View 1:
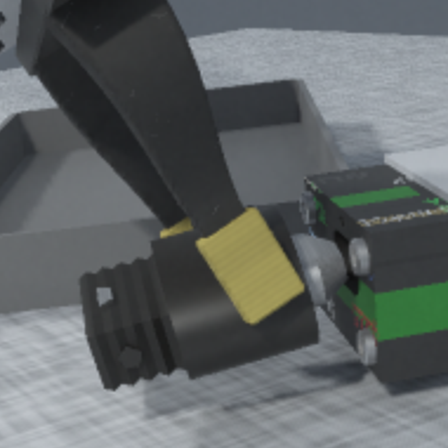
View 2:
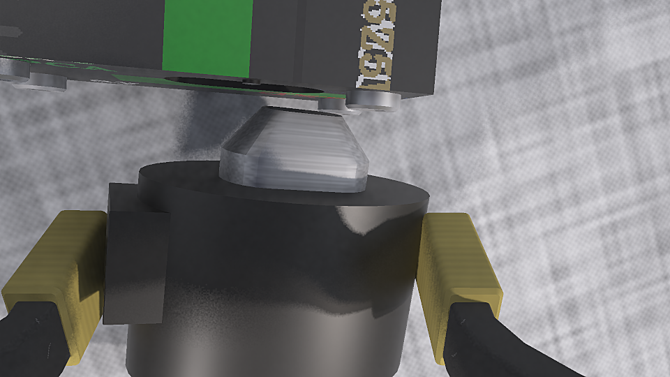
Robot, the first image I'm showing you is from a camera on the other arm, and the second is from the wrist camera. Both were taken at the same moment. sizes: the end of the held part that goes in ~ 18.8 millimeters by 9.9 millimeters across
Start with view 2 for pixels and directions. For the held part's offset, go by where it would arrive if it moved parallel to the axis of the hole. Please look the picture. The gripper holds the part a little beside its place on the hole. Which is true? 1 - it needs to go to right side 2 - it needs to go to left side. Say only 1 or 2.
2
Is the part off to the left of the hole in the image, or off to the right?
It's off to the right.
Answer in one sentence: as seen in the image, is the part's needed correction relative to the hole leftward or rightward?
Its needed correction is leftward.
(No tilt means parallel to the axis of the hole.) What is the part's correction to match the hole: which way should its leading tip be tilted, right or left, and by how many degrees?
Left, 3 degrees
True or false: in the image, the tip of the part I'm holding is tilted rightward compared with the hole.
True
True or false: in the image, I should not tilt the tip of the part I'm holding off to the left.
False
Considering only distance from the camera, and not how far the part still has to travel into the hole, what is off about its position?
It is too close to the camera
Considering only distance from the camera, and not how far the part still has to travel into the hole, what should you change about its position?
Move it farther from the camera
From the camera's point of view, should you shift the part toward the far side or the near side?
The far side
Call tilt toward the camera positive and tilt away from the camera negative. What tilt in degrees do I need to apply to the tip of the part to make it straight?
-7°
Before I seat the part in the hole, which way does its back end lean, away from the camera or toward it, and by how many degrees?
Away from the camera, by 7 degrees.
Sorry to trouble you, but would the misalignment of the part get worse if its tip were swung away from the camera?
No
